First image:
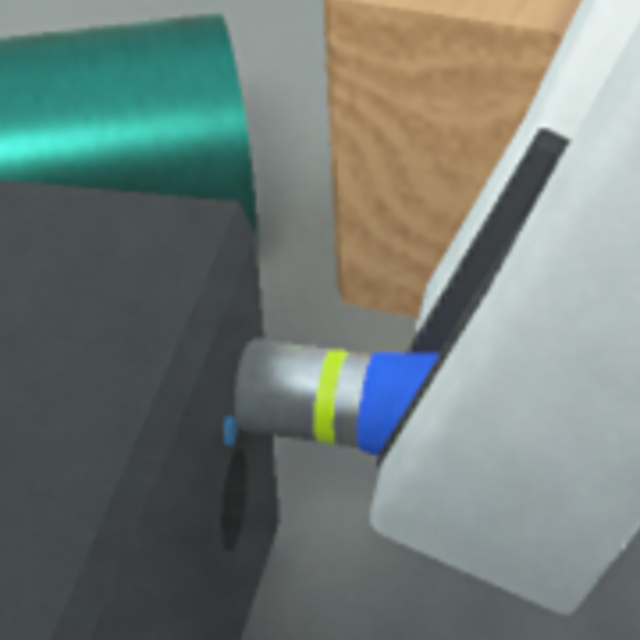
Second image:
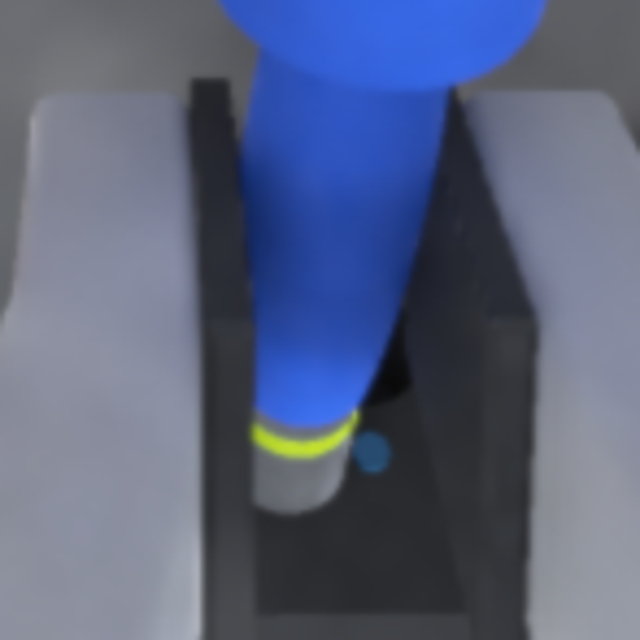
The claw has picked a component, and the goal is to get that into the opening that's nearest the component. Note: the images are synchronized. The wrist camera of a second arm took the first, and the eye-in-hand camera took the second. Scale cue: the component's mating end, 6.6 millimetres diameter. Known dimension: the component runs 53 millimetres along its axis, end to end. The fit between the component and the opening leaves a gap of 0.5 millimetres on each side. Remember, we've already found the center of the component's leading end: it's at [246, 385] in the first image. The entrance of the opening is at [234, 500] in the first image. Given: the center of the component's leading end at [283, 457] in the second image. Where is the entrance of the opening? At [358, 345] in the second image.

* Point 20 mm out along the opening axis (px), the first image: [508, 530]
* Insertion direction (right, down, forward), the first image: [-0.99, -0.11, 0.12]
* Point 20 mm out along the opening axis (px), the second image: [390, 126]
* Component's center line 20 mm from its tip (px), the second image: [323, 233]
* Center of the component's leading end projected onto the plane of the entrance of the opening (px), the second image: [283, 459]
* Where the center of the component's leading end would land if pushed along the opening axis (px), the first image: [243, 384]

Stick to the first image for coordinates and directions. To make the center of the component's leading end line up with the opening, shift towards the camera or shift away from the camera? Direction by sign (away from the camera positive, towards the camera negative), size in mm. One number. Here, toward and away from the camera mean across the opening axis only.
+1.0

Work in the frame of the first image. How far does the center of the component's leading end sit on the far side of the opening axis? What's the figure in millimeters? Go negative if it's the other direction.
-1.0

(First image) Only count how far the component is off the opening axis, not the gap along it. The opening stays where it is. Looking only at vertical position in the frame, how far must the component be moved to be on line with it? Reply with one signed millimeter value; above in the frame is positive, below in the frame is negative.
-8.4 mm

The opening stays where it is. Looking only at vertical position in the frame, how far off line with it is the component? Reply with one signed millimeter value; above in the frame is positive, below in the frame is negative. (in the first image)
+8.4 mm

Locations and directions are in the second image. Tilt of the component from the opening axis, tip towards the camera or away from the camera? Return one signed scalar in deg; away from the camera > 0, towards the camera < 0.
-1.4

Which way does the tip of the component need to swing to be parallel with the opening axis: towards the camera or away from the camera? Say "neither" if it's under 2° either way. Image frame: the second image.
neither
